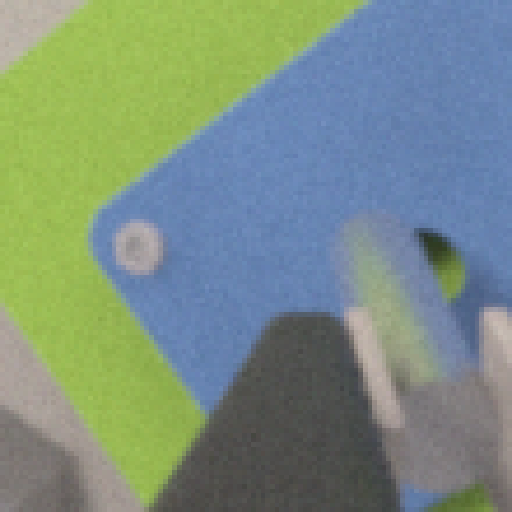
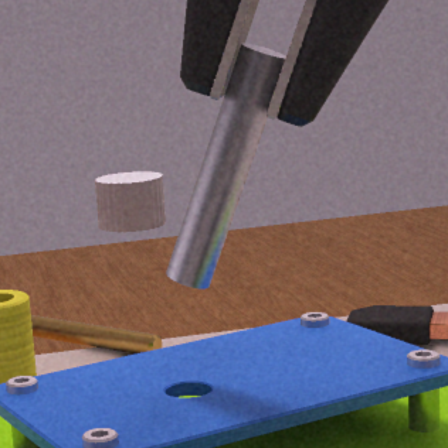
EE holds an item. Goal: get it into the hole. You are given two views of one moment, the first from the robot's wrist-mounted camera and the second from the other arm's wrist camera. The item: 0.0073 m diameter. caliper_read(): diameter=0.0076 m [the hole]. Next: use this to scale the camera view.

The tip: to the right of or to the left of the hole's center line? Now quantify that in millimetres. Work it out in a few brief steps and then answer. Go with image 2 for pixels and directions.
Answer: Tip at [187, 279], hole at [188, 389]
Gap along the axis ≈ 16.6 mm
Pushed straight in, it lands at [193, 376]
Its miss has a component of 6.3 px to the right
Scale that way ≈ 6.2 px/mm
Offset = 6.3 / 6.2 = 1.0 mm
Answer: 1.0 mm right

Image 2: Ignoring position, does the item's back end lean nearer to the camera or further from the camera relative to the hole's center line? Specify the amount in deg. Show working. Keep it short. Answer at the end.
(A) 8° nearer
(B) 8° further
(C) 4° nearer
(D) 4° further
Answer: If it were straight, the item would be seen about 76° from end-on
It's seen about 72° from end-on
Its back end leans 76 - 72 = 4° nearer to the camera, so its tip points further from the camera
Answer: C

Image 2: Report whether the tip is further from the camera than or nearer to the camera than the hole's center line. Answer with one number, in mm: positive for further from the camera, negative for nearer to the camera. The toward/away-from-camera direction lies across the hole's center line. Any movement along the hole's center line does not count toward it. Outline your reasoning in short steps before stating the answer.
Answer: Image 2: tip at [187, 279], hole at [188, 389]
Image 1: tip at [374, 253], hole at [423, 271]
Let g be the gap along the axis, d the offset away from image 2's camera, and s the offset to the right in image 2
s ≈ 1.0 mm
In image 2 it looks 17.6 mm out along the axis: 0.94 g + 0.33 d = 17.6
In image 1 it looks -3.8 mm across the axis (right is positive): -0.76 d + 0.65 s = -3.8
Solving: g = 16.7 mm, d = 5.9 mm
Answer: 5.9

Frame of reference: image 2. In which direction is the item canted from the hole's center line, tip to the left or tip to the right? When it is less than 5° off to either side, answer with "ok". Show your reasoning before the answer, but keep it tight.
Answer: Tip at [187, 279]
30 mm back along its center line: [247, 101]
If it were straight, that would be at [176, 91]
The difference has a component of 70.5 px to the right
At about 6.57 px/mm, that's 70.5 / 6.57 = 10.7 mm
Its back end leans asin(10.7 / 30) = 21° that way, so its tip points to the left
Answer: Left
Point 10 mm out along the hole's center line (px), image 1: [395, 302]
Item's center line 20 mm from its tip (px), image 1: [405, 336]
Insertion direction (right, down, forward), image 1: [0.37, -0.17, 0.91]
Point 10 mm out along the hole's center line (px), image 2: [184, 329]
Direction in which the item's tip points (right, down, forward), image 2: [-0.28, 0.90, 0.35]
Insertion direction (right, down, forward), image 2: [0.08, 0.96, 0.26]
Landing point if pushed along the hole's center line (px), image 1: [424, 206]

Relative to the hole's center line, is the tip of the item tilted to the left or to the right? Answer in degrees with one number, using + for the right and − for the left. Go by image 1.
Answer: -22

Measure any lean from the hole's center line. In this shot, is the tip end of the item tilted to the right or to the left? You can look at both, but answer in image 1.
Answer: It's tilted to the left.
